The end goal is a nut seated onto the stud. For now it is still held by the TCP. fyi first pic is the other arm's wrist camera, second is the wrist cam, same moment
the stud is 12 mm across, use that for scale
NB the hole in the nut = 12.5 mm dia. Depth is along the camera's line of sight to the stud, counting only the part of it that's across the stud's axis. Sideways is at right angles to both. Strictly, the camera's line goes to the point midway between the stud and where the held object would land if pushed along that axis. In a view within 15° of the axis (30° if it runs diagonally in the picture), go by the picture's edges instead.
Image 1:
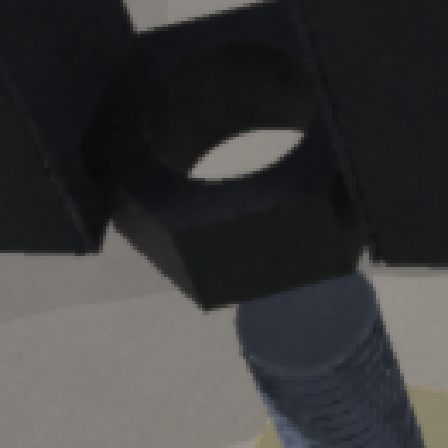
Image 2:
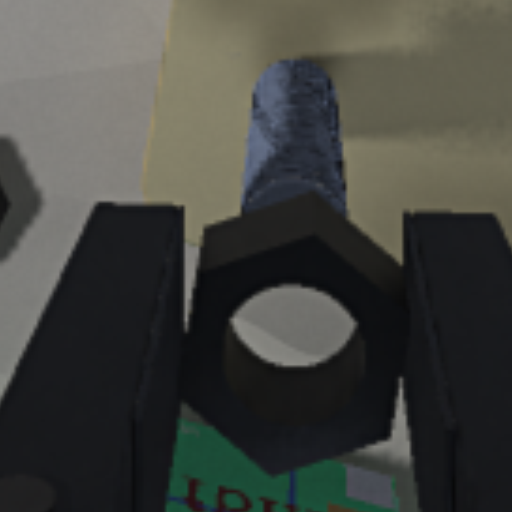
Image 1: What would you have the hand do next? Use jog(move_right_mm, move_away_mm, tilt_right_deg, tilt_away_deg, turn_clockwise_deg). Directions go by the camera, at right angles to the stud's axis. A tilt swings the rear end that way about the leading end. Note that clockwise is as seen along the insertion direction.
jog(0.0, 0.0, 0, 0, 0)
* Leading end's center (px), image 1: (261, 194)
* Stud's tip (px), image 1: (304, 309)
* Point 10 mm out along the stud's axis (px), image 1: (277, 238)
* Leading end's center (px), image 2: (293, 301)
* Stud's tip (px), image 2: (293, 233)
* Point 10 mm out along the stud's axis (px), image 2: (293, 275)
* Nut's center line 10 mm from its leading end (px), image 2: (293, 354)
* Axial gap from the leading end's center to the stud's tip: 1.57 cm
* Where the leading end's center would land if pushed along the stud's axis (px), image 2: (293, 233)
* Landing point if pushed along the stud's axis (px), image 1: (304, 309)
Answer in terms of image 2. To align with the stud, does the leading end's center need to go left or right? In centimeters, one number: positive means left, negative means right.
0.00
